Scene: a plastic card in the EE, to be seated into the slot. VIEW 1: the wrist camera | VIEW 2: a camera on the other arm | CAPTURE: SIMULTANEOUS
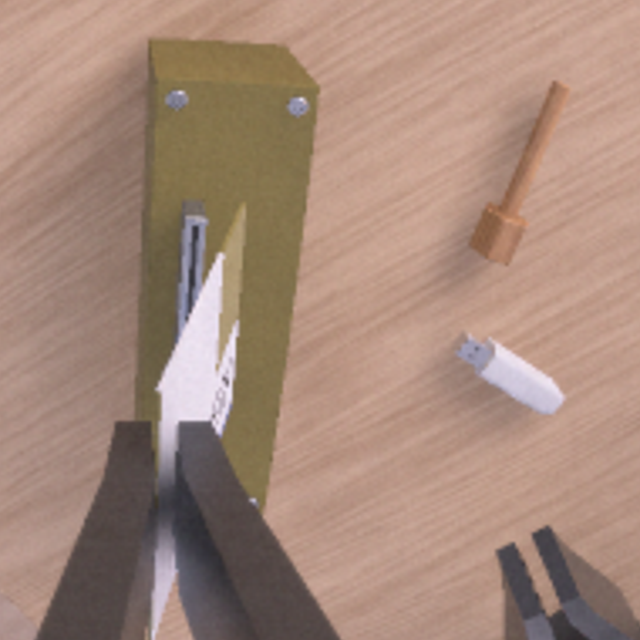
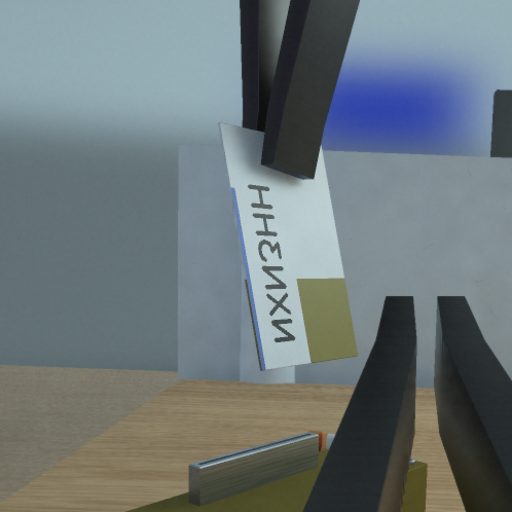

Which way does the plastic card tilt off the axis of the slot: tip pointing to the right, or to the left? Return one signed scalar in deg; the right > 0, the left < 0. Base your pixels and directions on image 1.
+15
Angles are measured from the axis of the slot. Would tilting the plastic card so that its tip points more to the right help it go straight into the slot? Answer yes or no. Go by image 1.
no
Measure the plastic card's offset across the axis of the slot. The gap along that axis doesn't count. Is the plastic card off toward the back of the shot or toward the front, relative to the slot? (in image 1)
Toward the front
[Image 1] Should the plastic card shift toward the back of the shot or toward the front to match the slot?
Toward the back
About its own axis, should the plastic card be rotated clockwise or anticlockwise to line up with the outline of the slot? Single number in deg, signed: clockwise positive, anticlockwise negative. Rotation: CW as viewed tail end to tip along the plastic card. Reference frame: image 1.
+1
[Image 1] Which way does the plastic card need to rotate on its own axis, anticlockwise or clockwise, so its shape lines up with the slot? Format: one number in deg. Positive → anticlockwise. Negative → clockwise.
-1
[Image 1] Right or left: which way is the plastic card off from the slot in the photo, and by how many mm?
Right, 12.5 mm
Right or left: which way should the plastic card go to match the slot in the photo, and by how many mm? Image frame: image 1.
Left, 12.5 mm
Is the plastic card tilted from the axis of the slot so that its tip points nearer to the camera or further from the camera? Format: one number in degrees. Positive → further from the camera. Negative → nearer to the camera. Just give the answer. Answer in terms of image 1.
+4
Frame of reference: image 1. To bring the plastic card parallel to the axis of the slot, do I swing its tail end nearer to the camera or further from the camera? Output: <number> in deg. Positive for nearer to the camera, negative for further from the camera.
-4
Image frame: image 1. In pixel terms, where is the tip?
(237, 307)
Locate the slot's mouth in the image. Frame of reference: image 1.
(189, 317)
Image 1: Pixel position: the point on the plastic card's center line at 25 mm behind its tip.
(219, 357)
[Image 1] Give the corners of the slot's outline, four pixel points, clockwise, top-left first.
(192, 227), (198, 227), (186, 400), (180, 400)
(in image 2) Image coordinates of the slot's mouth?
(259, 447)
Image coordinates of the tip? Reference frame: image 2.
(313, 362)
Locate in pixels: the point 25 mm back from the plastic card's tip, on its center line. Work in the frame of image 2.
(301, 296)
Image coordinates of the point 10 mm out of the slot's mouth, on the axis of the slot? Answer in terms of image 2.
(259, 420)
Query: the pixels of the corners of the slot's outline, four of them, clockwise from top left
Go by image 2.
(198, 463), (307, 433), (310, 434), (202, 464)
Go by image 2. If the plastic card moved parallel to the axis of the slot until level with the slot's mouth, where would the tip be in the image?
(311, 442)
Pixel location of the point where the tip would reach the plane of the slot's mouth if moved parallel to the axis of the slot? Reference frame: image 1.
(224, 256)
